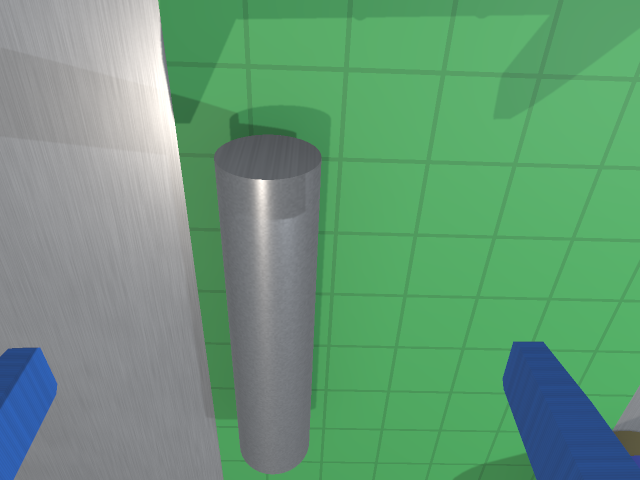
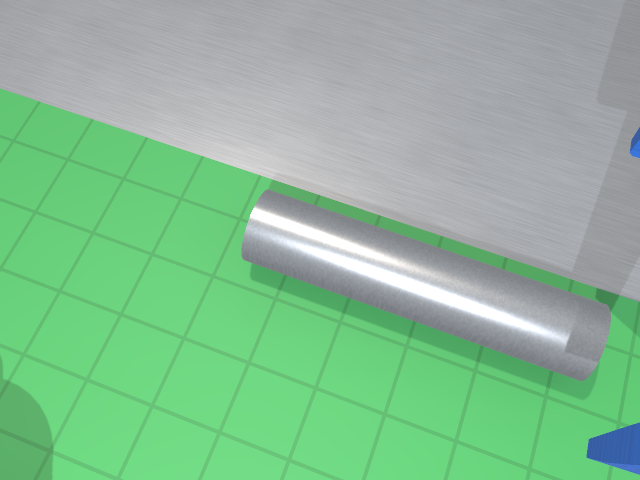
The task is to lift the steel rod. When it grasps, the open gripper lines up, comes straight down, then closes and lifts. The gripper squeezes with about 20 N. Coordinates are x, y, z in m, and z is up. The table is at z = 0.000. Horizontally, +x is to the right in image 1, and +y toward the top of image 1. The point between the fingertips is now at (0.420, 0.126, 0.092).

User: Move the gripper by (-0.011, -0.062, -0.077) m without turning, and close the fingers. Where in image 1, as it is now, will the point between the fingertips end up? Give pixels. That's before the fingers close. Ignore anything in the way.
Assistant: (270, 325)

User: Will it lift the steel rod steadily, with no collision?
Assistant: Yes.

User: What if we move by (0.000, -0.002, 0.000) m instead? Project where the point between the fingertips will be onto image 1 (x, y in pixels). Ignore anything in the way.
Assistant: (278, 370)

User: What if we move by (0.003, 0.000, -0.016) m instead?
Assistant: (294, 315)
